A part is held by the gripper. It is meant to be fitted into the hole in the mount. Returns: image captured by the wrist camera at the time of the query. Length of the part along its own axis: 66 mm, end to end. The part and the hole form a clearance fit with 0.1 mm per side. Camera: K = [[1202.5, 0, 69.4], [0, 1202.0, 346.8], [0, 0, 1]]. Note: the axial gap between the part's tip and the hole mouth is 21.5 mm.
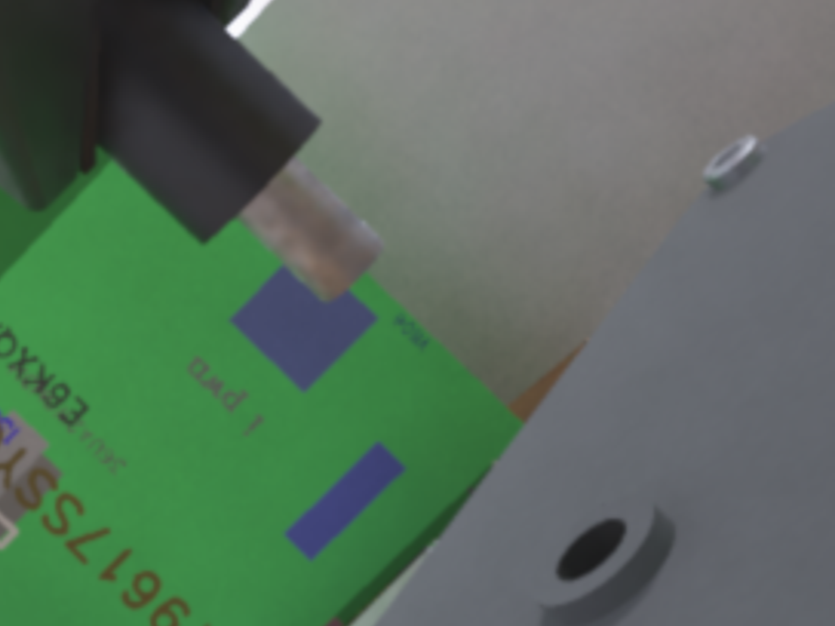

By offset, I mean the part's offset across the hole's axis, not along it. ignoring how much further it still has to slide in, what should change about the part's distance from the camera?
make it farther
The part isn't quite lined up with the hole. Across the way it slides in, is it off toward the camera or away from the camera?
toward
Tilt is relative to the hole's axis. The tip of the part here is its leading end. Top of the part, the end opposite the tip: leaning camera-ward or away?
Camera-ward
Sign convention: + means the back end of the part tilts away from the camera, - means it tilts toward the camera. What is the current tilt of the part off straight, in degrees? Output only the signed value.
-2
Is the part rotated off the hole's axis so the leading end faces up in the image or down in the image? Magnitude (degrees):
0 deg
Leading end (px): (354, 273)
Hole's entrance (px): (590, 549)
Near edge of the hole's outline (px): (603, 563)
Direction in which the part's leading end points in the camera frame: [0.73, 0.68, 0.04]
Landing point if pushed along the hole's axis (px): (626, 534)
